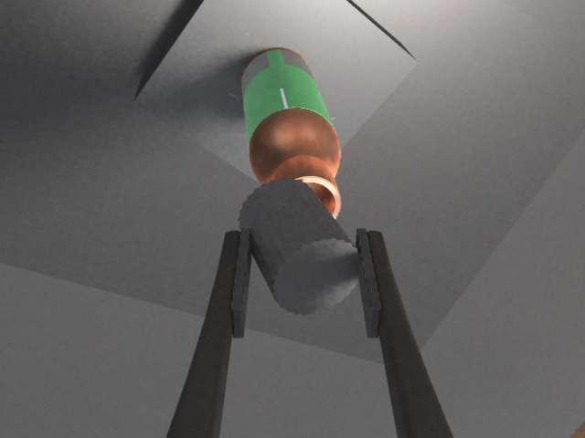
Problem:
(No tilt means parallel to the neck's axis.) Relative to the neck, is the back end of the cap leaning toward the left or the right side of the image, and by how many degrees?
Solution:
Toward the right side, 14 degrees
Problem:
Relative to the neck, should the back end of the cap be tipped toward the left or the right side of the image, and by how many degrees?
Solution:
Toward the left side, 14 degrees
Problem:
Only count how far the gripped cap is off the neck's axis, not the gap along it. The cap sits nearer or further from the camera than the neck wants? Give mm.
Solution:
Nearer, 2.2 mm.
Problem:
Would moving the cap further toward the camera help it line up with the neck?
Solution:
No
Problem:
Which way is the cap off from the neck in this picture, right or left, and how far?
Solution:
Left, 8.8 mm
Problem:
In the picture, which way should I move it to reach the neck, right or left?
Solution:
right
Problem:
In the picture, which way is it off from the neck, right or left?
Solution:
left
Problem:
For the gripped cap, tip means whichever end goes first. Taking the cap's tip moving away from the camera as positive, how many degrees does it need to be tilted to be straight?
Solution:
5°
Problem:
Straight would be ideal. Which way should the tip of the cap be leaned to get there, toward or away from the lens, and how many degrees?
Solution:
Away from the lens, 5°
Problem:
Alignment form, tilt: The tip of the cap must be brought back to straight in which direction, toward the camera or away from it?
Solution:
The tip must be brought back 5° away from the camera.
